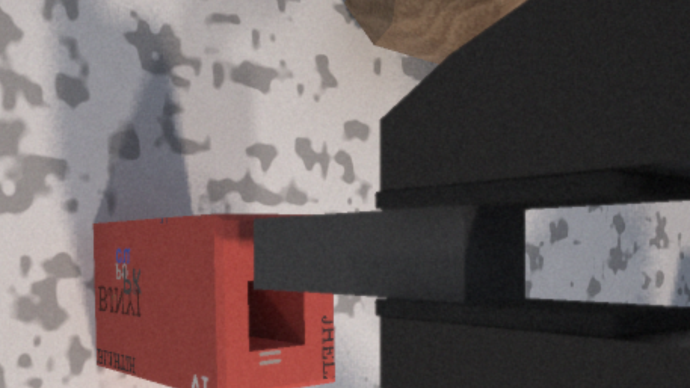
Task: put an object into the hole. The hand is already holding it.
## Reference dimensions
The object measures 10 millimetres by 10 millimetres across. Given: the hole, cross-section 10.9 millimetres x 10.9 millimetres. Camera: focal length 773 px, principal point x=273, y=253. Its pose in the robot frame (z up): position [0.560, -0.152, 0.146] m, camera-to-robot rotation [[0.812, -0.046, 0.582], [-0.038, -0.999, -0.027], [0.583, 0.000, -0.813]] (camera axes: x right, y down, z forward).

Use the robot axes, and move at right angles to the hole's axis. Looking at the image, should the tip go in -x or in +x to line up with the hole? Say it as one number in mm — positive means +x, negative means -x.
4.2
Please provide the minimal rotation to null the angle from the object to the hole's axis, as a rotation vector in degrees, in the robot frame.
[0, 0, 0]
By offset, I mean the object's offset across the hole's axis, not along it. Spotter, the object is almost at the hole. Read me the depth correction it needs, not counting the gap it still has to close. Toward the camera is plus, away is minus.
-5.2 mm
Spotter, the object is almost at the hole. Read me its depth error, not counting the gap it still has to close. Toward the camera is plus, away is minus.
+5.2 mm
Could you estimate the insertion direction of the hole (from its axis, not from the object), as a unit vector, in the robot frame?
[0.00, 0.00, -1.00]
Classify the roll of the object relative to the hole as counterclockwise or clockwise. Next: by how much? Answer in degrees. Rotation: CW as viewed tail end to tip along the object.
2° clockwise
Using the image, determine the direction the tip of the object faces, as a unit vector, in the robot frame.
[0.00, 0.00, -1.00]
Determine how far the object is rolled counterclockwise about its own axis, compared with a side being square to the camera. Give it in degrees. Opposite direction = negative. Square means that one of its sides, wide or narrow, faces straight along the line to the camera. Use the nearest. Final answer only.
0
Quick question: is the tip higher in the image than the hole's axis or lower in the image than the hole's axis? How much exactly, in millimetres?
9.1 mm higher
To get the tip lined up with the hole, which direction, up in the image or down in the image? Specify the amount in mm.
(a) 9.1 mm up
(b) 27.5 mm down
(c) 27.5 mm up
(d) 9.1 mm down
d
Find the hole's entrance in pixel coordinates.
x=277, y=313
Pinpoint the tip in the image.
x=282, y=253
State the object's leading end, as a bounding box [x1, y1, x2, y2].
[253, 218, 309, 288]
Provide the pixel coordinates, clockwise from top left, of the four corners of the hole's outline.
x=247, y=280, x=303, y=277, x=305, y=345, x=249, y=351
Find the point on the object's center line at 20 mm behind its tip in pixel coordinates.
x=377, y=253
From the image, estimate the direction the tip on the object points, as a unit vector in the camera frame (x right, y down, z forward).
[-0.58, 0.00, 0.81]
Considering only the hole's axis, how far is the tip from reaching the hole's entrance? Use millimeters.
7.6 mm
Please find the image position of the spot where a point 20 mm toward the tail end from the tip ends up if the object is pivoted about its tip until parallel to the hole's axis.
x=377, y=253
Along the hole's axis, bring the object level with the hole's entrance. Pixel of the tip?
x=252, y=253
